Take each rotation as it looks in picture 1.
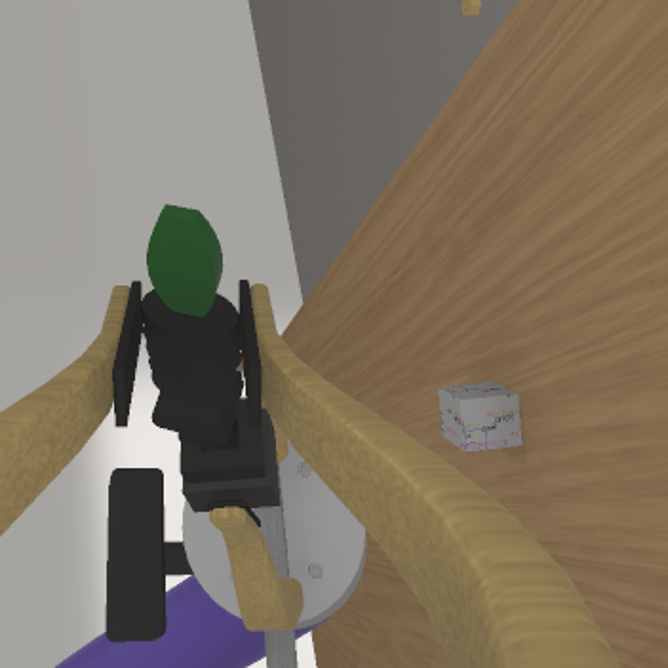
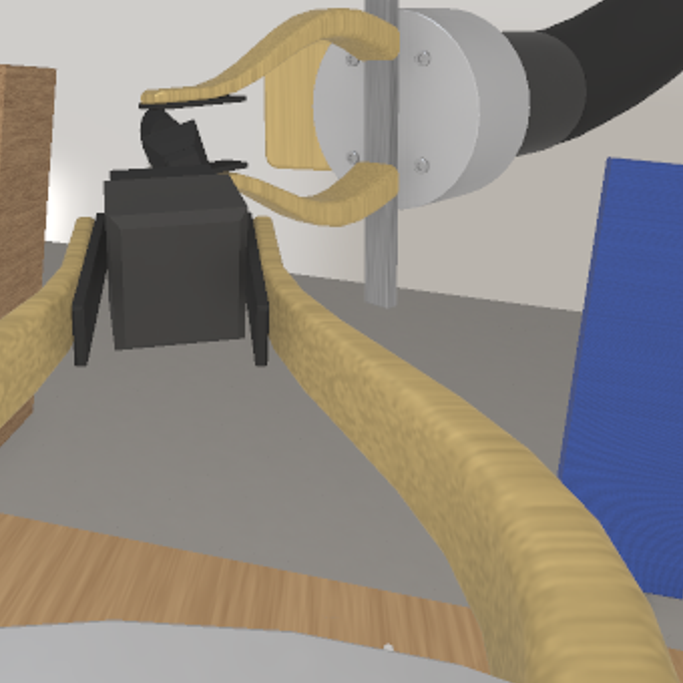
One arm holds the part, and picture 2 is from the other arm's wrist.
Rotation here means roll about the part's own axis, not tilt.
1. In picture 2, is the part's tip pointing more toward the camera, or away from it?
toward
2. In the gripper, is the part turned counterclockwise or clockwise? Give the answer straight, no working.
clockwise
